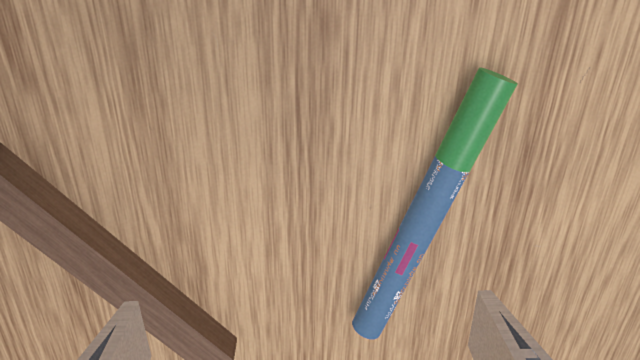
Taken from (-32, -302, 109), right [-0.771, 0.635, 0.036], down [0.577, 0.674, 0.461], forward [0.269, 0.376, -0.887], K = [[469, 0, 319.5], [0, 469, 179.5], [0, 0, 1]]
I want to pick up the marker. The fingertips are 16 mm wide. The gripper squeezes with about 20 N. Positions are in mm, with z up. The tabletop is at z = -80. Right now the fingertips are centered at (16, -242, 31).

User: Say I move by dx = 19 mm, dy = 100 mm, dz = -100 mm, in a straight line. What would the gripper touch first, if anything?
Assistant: Nothing
